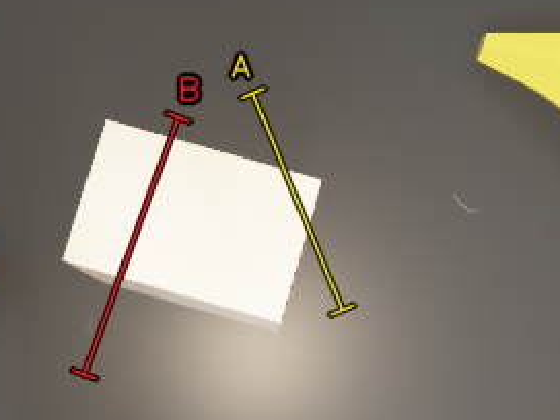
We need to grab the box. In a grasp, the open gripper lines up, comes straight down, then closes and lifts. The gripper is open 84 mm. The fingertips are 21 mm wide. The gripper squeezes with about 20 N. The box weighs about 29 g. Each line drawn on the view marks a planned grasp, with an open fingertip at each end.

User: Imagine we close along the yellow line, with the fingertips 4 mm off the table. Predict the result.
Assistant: It slips out as the fingers close.
